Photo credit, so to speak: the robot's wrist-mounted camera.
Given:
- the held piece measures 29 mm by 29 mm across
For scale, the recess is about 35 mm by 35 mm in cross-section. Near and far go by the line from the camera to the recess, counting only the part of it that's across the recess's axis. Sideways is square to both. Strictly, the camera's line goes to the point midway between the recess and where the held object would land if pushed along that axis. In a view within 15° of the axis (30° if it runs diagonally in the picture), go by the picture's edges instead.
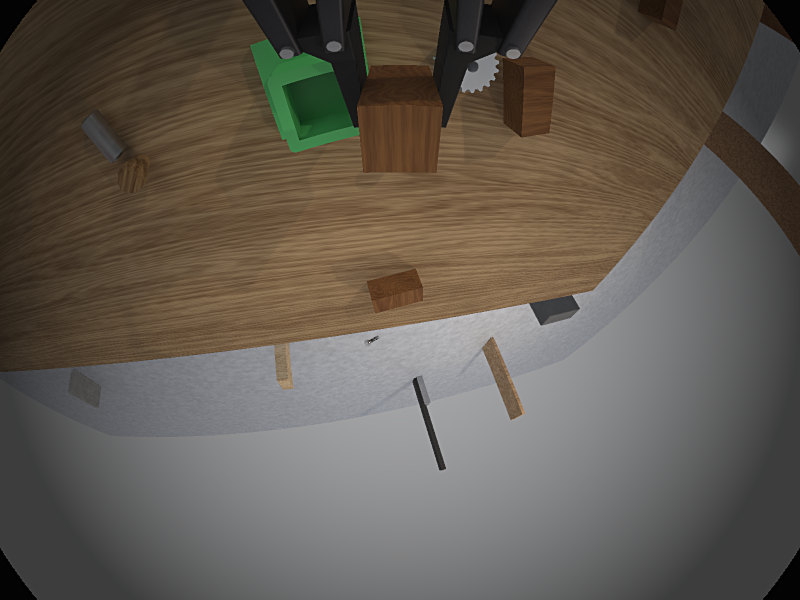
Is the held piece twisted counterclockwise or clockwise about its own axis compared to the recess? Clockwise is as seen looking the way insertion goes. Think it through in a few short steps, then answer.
Across its tip, its midline runs from (372, 90) to (427, 90)
Matched to the recess, that would run from (372, 92) to (427, 88)
So it's rolled about 5° clockwise
Final answer: clockwise

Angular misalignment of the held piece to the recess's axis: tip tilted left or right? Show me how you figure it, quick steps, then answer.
Tip at (400, 89)
50 mm back along its center line: (400, 128)
If it were straight, that would be at (432, 121)
The difference has a component of 32.1 px left
At about 2.5 px/mm, that's 32.1 / 2.5 = 12.8 mm
Its rear end leans asin(12.8 / 50) = 15° that way, so its tip points right
Final answer: right

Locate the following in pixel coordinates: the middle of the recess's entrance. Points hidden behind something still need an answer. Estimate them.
(322, 104)

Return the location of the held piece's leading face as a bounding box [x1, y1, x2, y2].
[371, 65, 428, 113]

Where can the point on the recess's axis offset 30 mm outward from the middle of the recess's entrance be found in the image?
(325, 123)

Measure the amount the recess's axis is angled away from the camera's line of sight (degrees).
17°

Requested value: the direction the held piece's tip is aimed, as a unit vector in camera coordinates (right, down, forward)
[0.00, -0.86, 0.50]

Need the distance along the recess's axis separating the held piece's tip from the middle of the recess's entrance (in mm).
5.7 mm

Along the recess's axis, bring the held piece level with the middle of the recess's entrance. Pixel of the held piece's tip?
(397, 87)

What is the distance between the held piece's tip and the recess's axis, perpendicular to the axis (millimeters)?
41.4 mm
